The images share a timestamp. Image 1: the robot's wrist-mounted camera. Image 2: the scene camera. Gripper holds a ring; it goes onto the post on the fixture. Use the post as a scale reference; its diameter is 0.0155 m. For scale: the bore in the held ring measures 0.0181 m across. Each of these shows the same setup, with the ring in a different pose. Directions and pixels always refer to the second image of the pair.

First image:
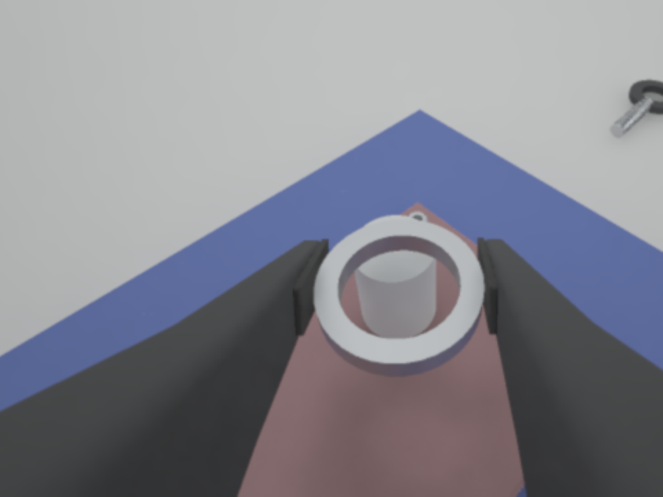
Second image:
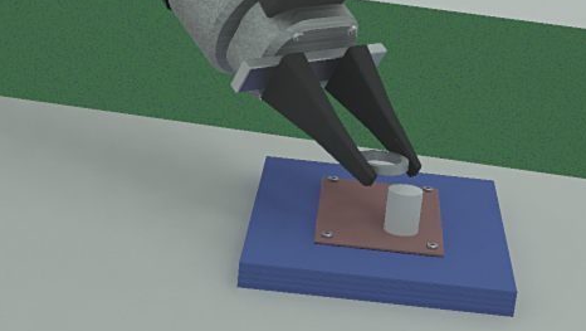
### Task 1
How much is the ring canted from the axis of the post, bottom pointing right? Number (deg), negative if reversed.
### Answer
0

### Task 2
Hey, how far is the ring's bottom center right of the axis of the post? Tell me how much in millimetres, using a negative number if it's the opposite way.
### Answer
-12.5

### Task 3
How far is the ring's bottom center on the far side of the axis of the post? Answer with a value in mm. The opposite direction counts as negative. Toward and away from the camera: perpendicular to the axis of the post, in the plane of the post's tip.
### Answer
8.6
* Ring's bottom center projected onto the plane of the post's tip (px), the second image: (379, 180)
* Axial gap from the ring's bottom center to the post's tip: 6.4 mm

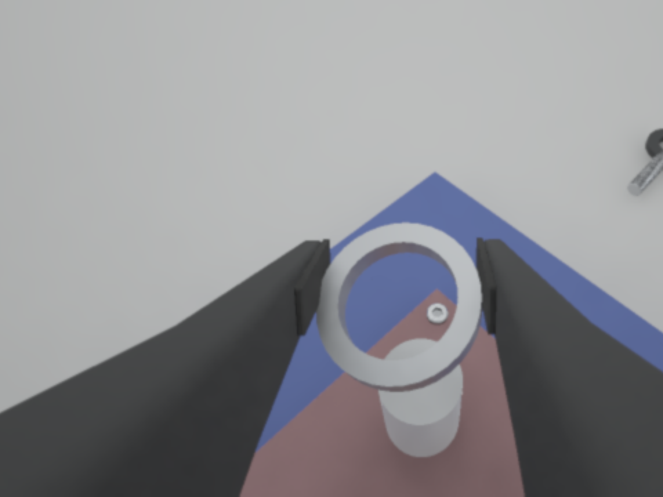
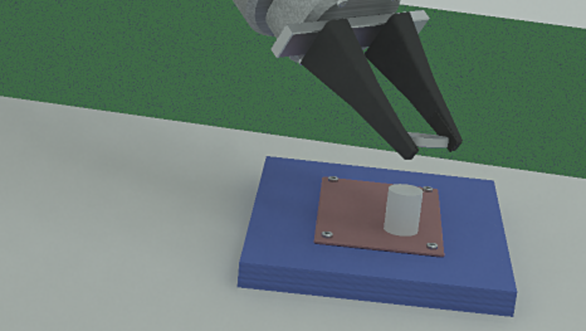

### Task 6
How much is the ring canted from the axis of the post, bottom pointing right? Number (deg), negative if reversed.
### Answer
2

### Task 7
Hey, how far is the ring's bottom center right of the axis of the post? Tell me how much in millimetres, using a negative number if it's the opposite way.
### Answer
3.6

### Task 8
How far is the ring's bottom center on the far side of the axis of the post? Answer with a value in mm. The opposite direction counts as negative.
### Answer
0.0
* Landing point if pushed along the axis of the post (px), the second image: (413, 190)
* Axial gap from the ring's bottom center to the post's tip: 21.8 mm

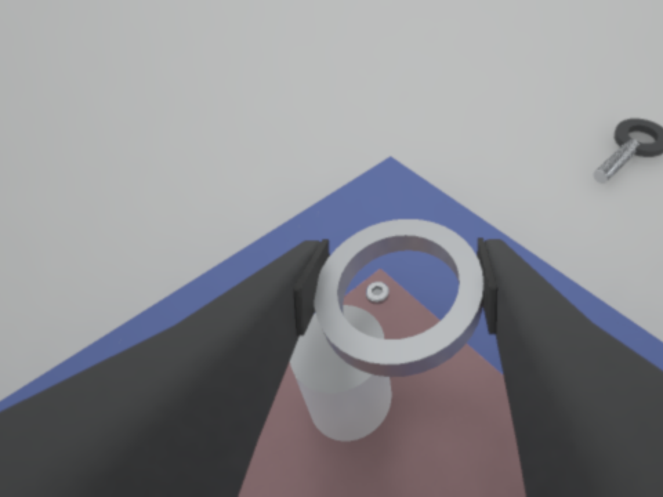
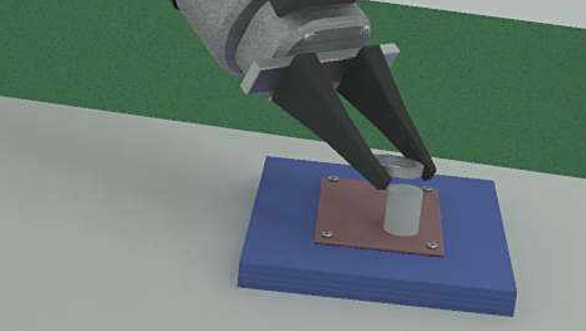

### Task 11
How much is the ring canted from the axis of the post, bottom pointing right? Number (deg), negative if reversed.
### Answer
-3

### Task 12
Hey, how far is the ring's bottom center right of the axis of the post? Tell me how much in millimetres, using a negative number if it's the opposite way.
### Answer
-6.2

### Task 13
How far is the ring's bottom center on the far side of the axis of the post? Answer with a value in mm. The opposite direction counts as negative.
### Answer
-9.3
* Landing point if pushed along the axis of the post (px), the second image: (391, 194)
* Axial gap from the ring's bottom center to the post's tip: 11.2 mm
